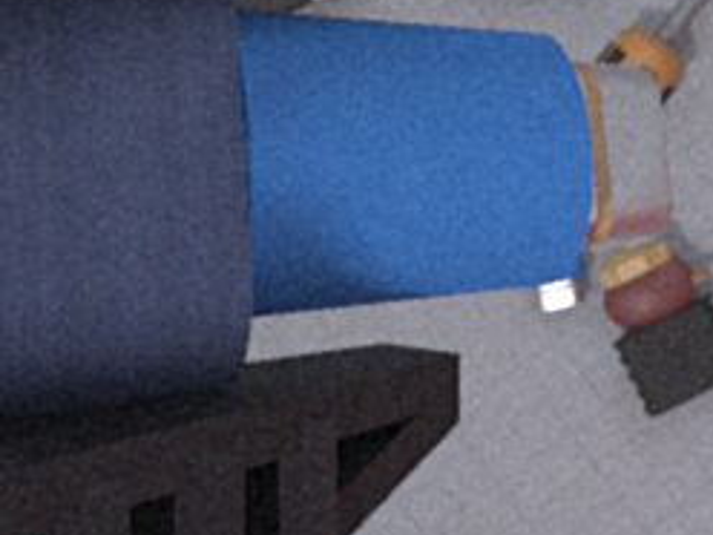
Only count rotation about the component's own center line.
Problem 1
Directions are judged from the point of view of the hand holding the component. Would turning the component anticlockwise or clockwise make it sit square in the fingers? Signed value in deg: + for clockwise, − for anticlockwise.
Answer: 10
